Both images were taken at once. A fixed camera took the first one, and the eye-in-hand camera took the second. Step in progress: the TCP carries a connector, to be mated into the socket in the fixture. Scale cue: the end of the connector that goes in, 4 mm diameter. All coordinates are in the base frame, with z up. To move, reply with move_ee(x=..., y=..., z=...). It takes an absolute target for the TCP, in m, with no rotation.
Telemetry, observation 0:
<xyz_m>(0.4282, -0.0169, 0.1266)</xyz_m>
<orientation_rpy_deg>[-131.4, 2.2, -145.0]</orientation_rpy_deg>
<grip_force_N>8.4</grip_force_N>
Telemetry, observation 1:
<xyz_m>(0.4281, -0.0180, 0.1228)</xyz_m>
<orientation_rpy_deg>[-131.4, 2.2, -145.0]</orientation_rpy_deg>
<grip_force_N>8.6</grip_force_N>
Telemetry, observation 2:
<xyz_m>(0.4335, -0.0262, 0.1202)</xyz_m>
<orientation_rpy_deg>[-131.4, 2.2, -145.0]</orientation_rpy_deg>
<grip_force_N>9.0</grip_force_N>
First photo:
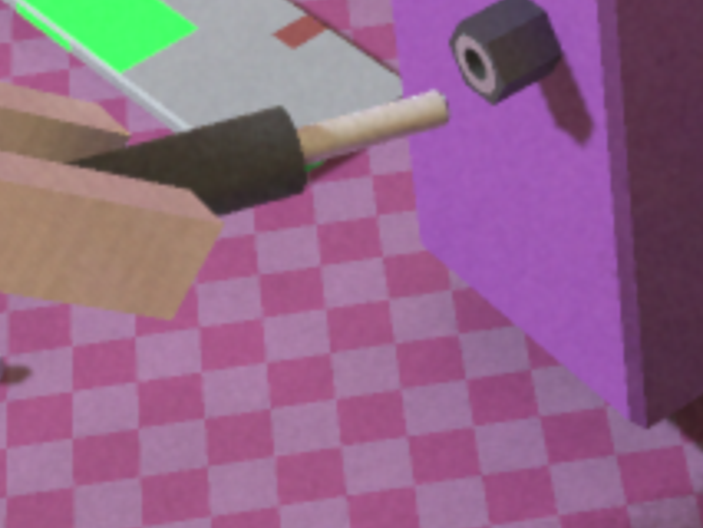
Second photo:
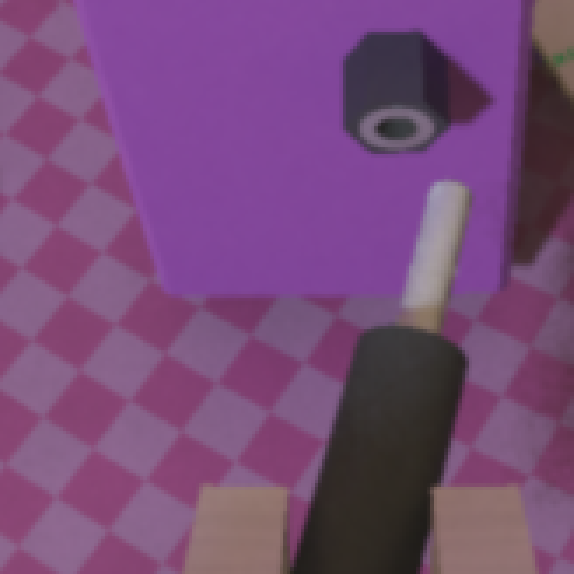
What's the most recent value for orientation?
[-131.4, 2.2, -145.0]
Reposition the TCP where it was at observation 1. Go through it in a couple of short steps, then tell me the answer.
Now at (0.4335, -0.0262, 0.1202)
Move by (-0.0054, 0.0082, 0.0026)
x: 0.4335 - 0.0054 = 0.4281
y: -0.0262 + 0.0082 = -0.0180
z: 0.1202 + 0.0026 = 0.1228
Answer: move_ee(x=0.4281, y=-0.0180, z=0.1228)
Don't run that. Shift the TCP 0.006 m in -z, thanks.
move_ee(x=0.4335, y=-0.0262, z=0.1142)
